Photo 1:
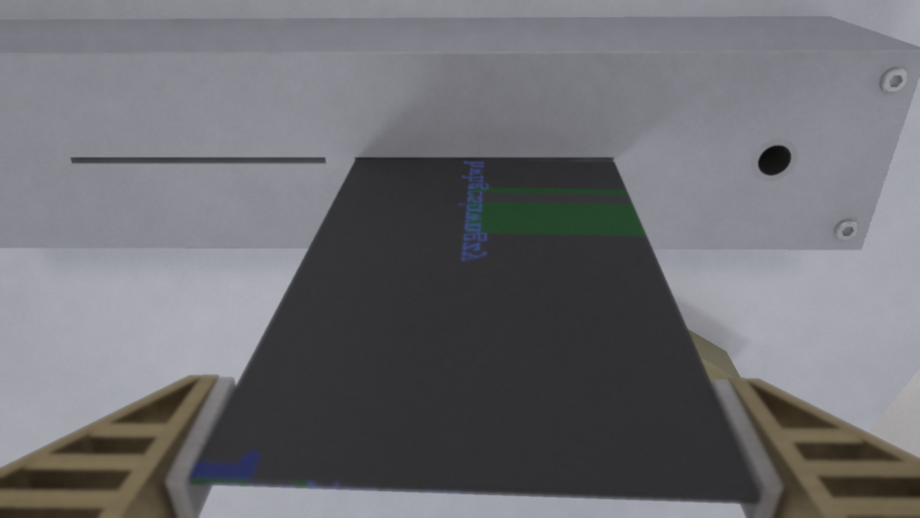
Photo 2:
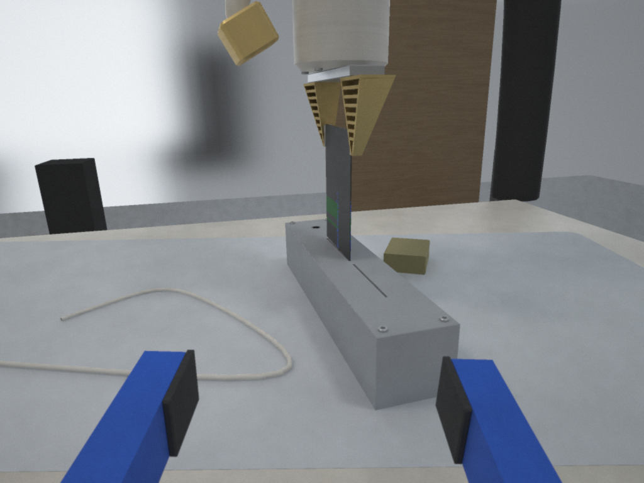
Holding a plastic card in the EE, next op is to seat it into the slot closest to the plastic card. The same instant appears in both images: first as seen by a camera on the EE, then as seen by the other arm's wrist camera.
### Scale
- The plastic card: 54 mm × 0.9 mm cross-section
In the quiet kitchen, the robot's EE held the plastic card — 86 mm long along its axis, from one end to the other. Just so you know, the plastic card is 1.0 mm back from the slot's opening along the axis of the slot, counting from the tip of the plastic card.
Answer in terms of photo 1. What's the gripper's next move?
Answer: It's lined up and straight, so slide it straight in.
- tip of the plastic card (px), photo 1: [483, 162]
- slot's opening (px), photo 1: [483, 160]
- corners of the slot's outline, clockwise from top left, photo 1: [359, 157], [609, 157], [608, 163], [359, 163]
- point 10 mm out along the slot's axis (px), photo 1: [484, 178]
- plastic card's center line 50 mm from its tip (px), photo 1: [478, 289]
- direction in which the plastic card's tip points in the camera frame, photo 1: [0.05, -0.49, 0.87]
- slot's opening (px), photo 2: [337, 248]
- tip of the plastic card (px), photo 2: [337, 247]
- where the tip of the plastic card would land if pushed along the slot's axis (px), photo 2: [337, 248]
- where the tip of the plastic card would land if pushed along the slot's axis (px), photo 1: [483, 160]
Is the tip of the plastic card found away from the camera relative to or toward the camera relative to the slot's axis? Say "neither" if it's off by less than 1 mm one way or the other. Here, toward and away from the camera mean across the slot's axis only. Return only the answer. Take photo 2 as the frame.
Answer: neither
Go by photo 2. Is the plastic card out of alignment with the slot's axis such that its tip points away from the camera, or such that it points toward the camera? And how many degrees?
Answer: away, 2°
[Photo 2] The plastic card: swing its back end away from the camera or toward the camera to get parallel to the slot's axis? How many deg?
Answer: away, 2°
